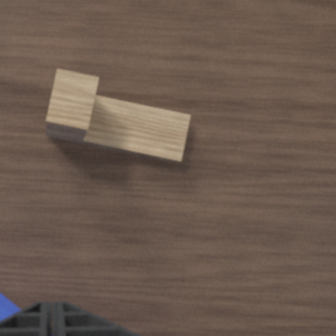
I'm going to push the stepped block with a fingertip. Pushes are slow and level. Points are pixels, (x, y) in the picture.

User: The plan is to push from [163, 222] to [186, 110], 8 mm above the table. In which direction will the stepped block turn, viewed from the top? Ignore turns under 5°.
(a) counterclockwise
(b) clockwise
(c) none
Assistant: a

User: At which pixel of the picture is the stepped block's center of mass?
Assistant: [96, 117]

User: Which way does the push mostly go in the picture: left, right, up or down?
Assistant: up
